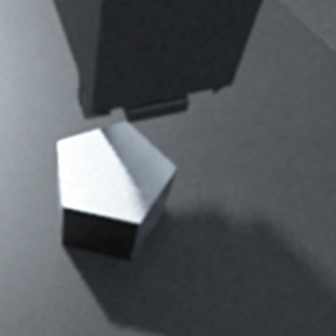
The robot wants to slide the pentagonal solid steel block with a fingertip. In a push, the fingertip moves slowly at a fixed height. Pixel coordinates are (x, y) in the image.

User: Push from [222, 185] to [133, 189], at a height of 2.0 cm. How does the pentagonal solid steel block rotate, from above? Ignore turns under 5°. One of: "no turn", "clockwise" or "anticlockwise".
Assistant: no turn
